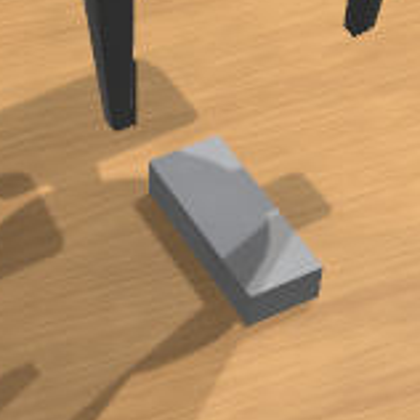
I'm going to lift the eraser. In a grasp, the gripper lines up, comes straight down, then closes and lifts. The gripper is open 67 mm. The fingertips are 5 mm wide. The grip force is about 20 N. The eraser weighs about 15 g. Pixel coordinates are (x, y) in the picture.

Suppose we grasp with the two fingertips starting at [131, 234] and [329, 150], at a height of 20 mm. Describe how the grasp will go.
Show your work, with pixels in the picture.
Way in: clear.
Between the pads: nothing. They close 7 mm short of it.
Answer: The fingers miss it, and close on air.
